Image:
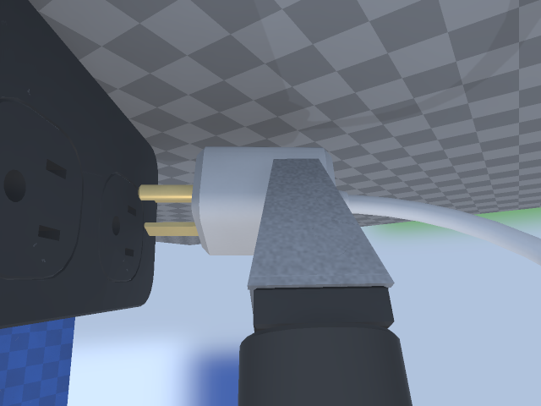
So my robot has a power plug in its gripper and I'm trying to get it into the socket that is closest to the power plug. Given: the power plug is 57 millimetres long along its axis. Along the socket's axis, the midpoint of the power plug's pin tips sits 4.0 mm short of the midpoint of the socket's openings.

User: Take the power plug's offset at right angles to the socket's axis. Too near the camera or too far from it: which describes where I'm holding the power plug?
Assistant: Too far from it.
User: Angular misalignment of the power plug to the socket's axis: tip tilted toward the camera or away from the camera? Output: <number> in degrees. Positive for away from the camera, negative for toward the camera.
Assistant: -1
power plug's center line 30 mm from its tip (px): (242, 203)
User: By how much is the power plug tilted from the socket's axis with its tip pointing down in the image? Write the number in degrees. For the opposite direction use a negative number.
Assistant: -1
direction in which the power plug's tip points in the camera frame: [-1.00, 0.00, -0.05]
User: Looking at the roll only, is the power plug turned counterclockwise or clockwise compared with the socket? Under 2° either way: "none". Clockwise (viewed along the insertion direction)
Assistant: clockwise
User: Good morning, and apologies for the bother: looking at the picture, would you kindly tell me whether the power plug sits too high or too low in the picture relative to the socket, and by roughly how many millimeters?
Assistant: Too high, by 7.5 mm
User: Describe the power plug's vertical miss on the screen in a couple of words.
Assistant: Too far up
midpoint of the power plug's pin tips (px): (145, 203)
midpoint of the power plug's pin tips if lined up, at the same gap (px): (138, 228)
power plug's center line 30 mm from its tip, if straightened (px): (242, 201)
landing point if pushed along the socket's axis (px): (132, 203)
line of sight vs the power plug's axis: 73°
